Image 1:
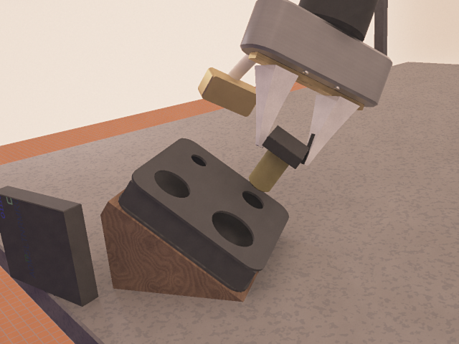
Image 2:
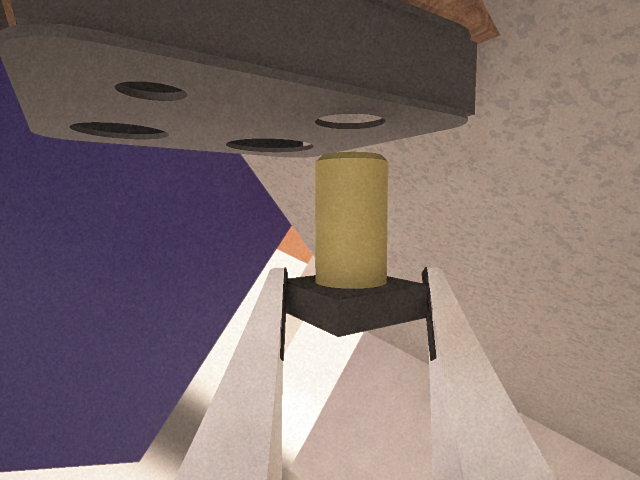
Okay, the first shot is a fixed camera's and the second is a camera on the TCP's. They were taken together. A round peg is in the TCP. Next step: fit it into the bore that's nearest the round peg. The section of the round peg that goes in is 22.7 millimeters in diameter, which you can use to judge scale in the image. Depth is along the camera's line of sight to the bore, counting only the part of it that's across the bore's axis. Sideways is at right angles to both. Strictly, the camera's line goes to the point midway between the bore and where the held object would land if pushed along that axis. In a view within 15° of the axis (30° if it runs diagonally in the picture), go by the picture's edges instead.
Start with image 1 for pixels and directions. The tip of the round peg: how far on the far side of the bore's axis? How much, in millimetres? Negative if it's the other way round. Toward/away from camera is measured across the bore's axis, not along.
6.2

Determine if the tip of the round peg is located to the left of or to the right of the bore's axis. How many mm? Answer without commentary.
4.1 mm left
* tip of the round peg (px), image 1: (258,184)
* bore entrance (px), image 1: (253,199)
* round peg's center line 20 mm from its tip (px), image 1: (270,168)
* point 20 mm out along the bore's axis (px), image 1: (265,183)
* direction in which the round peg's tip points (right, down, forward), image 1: [-0.51, 0.74, 0.44]
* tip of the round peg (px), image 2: (351,156)
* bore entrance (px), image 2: (350,122)
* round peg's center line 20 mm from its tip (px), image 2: (351,220)
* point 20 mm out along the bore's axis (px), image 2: (349,184)
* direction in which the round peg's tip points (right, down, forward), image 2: [0.00, -0.99, -0.10]
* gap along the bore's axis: 11.8 mm
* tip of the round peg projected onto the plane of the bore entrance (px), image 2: (351,116)
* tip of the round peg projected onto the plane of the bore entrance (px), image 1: (251,194)

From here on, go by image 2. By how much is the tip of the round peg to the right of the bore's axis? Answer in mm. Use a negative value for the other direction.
0.5
